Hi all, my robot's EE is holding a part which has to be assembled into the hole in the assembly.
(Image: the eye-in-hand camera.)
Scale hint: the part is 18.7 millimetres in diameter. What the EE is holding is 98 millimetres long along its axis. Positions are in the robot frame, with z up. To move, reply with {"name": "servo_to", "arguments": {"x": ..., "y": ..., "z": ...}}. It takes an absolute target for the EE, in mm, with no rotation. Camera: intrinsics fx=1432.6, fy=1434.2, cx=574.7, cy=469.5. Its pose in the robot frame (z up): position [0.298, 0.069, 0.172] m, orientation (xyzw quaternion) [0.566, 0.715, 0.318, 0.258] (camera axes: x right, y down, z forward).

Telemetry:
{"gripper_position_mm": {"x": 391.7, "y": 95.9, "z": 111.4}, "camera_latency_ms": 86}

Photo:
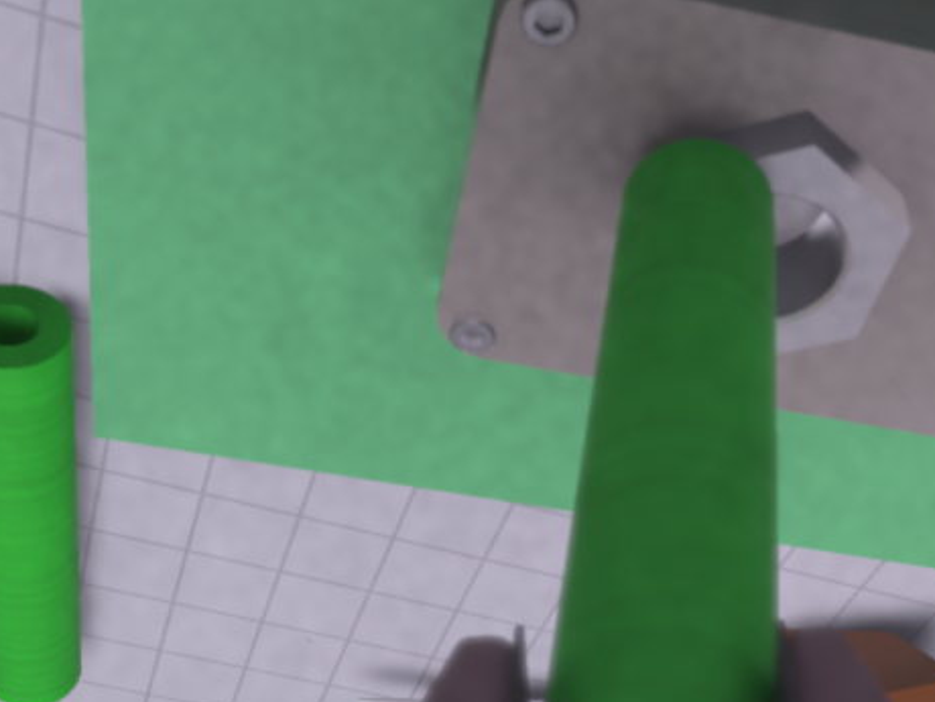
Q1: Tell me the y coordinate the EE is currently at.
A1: 95.9 mm

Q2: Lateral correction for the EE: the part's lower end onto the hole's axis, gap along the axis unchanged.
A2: {"name": "servo_to", "arguments": {"x": 399.5, "y": 107.2, "z": 111.4}}

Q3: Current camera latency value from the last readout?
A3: 86 ms
